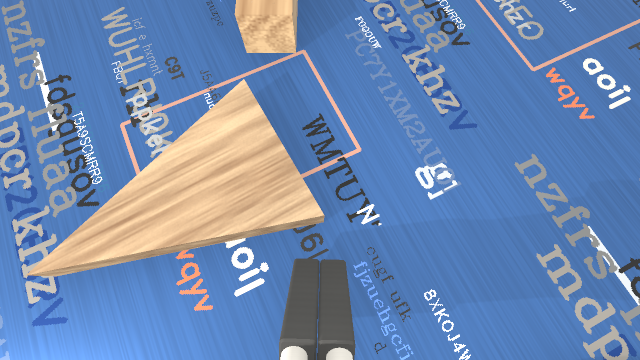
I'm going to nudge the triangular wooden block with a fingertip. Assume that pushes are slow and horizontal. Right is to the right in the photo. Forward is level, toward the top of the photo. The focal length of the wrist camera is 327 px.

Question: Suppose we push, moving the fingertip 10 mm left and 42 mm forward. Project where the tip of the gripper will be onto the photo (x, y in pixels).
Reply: [291, 170]

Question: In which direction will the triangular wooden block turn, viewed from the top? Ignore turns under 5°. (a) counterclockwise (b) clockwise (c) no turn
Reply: a

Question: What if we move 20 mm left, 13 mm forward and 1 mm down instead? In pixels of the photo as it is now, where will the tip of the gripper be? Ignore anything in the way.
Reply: [262, 249]
